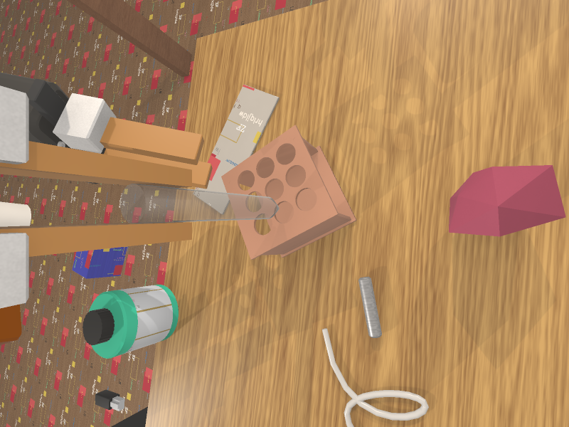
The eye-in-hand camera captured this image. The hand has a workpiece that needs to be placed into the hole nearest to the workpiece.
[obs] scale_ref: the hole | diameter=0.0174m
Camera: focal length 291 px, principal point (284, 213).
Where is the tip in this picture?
(276, 208)
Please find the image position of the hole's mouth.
(283, 212)
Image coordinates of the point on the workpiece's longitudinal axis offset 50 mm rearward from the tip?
(235, 206)
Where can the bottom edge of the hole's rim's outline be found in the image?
(281, 223)
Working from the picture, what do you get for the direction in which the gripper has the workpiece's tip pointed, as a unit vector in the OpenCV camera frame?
[0.47, 0.00, 0.88]
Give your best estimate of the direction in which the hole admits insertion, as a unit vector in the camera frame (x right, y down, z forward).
[0.46, 0.10, 0.88]
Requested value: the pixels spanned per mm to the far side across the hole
1.1
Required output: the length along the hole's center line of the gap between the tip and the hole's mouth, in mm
8.3 mm
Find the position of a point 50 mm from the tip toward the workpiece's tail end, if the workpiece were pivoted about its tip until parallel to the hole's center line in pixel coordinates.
(236, 198)
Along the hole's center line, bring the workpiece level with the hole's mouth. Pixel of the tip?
(282, 209)
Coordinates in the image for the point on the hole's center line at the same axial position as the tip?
(278, 211)
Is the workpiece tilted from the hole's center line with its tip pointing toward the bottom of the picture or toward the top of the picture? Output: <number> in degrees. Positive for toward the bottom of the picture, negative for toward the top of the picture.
-6
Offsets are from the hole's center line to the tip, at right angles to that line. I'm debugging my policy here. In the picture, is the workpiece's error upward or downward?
Upward
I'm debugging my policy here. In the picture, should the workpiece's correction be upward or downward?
Downward
